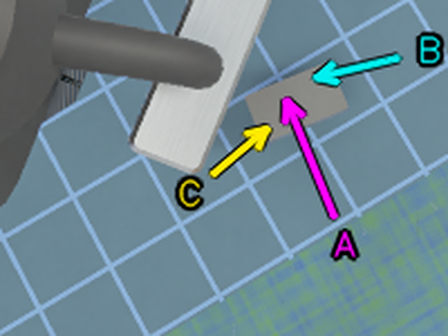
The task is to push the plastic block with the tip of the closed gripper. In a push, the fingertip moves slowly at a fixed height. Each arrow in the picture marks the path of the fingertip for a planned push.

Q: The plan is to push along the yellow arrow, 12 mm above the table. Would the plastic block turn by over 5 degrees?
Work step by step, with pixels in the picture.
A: The push goes from [213, 173] to [266, 129].
In the picture, it goes mostly right.
The center of mass is at [297, 103].
The push's line passes through the center of mass.
Pushing right, through the center of mass, slides it with almost no turn.
Answer: No
